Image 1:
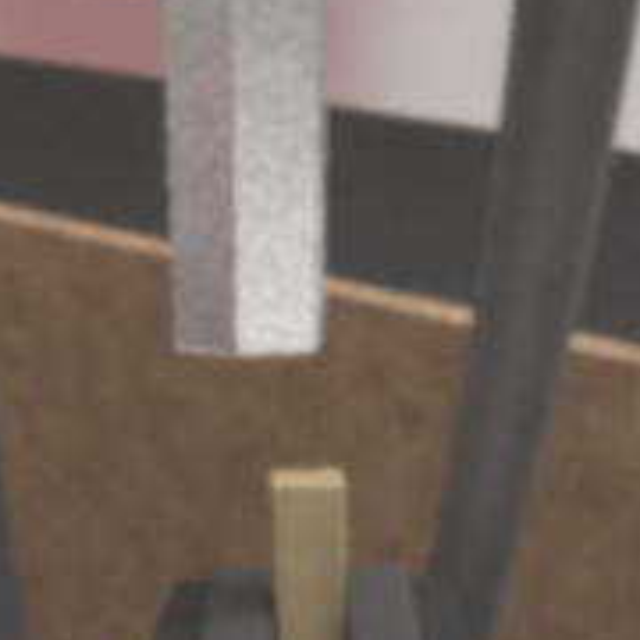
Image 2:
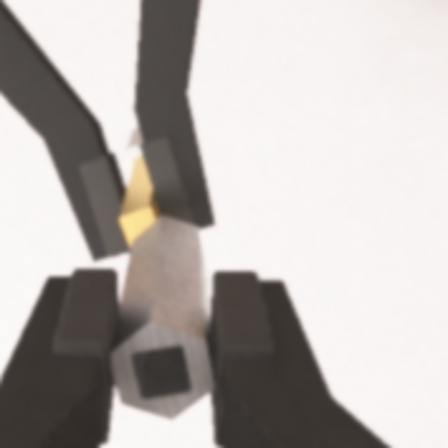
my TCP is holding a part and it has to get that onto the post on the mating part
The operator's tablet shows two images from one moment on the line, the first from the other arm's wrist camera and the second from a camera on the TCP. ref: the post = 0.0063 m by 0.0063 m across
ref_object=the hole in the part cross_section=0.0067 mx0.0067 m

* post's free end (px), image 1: (307, 478)
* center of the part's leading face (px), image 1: (250, 346)
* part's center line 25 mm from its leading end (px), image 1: (247, 29)
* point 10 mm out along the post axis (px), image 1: (305, 364)
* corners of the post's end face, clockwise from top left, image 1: (271, 471), (340, 469), (345, 486), (272, 488)
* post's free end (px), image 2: (140, 227)
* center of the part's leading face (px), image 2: (169, 251)
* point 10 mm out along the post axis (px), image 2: (138, 242)
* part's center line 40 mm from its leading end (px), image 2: (163, 348)
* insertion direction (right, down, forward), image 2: [0.05, -0.36, 0.93]
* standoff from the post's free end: 11.3 mm
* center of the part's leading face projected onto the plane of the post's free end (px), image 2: (169, 234)
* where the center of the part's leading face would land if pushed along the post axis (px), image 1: (254, 471)
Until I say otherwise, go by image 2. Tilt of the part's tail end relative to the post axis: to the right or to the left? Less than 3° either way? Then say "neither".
neither
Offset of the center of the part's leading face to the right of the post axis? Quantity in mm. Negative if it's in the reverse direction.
5.6
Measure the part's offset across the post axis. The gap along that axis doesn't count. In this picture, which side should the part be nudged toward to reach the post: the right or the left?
It should be nudged toward the left.
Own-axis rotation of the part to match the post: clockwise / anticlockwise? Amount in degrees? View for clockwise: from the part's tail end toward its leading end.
anticlockwise, 8.4°
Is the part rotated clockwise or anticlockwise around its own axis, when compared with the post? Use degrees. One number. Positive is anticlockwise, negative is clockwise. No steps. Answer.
-8.4
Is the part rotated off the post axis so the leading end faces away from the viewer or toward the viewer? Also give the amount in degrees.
toward, 1.0°
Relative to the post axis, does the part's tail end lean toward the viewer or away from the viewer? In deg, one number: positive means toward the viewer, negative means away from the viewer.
-1.0
